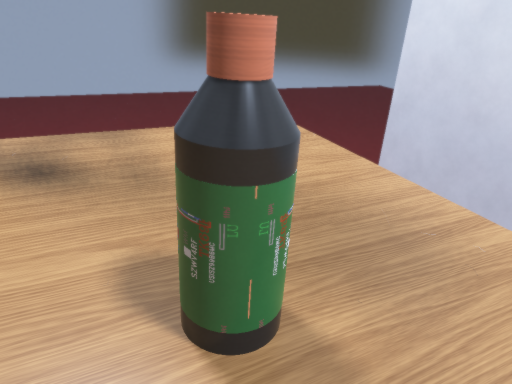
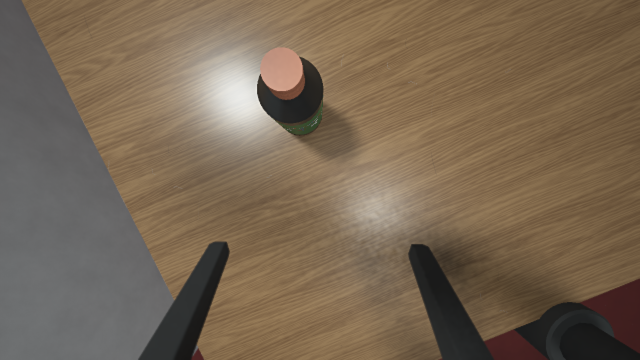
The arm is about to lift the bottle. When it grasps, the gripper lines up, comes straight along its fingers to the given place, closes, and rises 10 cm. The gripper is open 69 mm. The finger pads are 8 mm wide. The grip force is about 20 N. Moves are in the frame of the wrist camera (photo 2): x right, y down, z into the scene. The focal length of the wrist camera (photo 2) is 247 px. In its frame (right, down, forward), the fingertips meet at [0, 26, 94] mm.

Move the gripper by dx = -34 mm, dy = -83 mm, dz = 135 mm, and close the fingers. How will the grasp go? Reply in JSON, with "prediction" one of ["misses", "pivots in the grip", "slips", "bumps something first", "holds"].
{"prediction": "slips"}

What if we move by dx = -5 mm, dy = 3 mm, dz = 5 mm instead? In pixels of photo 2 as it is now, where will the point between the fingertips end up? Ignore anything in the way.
[307, 253]

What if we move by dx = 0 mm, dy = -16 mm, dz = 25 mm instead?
[319, 200]

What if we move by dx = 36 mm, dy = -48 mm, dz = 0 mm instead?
[414, 121]

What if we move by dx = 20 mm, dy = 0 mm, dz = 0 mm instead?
[371, 248]

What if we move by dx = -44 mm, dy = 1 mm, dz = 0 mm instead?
[204, 251]

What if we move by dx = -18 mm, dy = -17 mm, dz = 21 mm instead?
[280, 199]

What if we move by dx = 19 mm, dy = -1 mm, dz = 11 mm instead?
[364, 238]

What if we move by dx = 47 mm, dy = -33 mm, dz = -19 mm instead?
[471, 156]
